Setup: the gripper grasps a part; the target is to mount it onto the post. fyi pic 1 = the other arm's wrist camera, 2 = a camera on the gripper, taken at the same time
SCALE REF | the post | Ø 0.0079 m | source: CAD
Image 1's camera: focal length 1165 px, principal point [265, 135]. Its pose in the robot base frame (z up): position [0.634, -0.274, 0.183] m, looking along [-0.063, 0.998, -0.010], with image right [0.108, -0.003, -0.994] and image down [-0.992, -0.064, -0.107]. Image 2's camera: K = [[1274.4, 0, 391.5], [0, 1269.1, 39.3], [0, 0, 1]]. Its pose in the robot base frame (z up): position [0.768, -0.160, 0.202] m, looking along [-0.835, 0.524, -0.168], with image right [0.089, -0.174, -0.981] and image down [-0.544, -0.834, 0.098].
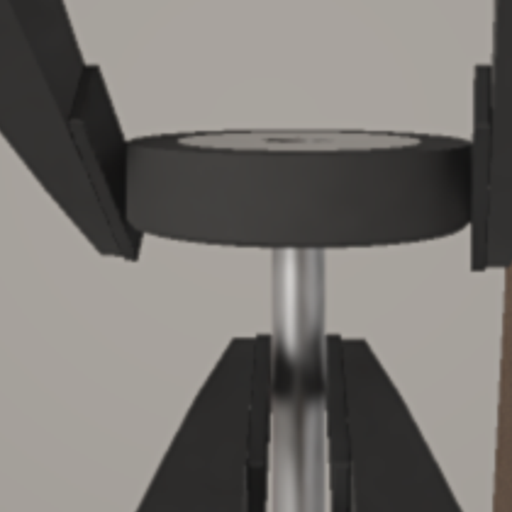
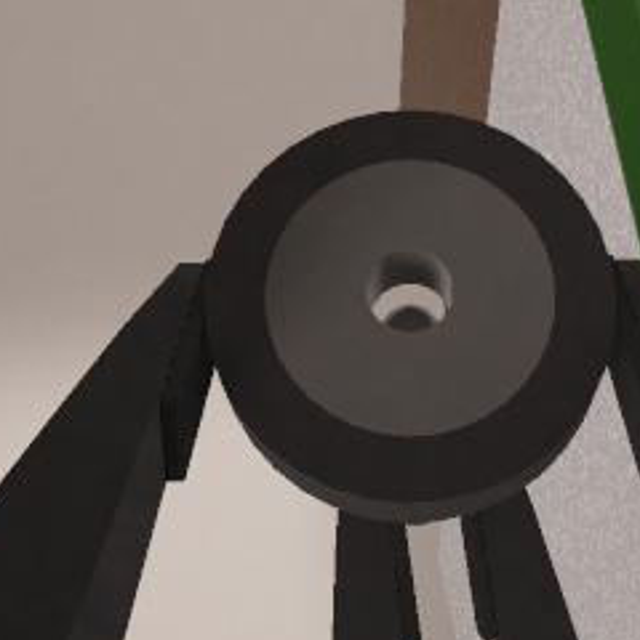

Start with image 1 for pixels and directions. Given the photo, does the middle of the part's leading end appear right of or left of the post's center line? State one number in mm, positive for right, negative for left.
0.0
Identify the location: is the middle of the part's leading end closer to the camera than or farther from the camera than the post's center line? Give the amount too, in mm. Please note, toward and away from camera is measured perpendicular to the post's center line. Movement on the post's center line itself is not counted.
0.3 mm farther
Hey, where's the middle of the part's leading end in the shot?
[298, 221]
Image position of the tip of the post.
[298, 237]
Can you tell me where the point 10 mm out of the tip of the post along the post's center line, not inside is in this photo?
[298, 170]
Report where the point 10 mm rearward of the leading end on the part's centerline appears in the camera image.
[298, 153]
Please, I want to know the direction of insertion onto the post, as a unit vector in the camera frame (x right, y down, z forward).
[0.00, 1.00, 0.06]
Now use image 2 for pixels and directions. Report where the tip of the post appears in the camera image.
[410, 331]
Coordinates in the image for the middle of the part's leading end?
[410, 322]
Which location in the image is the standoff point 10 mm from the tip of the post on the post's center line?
[409, 304]
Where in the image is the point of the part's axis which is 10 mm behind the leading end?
[409, 295]
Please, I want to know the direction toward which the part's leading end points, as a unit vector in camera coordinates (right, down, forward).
[0.02, 0.52, 0.85]
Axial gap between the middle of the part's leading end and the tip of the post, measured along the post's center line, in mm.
2.4 mm
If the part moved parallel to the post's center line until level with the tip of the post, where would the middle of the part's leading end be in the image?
[410, 328]
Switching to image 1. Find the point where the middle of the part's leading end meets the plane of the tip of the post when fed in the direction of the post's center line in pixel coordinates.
[298, 237]
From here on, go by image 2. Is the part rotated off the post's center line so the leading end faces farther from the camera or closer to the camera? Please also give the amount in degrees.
0°
